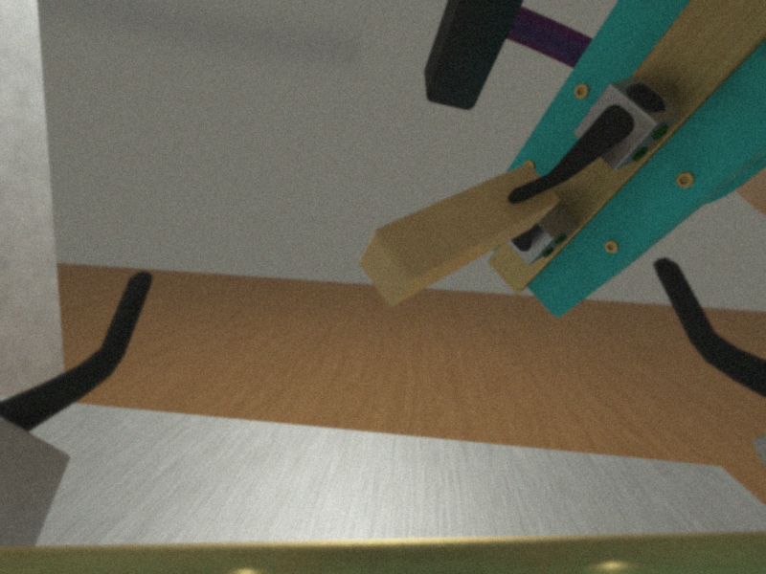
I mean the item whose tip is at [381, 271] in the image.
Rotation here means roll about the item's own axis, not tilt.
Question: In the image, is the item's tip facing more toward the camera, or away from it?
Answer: toward
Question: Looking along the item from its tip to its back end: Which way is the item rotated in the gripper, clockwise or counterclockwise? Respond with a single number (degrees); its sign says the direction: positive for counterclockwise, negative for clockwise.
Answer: -6
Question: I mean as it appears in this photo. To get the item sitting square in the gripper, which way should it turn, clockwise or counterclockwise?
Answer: counterclockwise
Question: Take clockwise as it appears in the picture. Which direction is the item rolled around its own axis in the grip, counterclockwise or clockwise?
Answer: clockwise
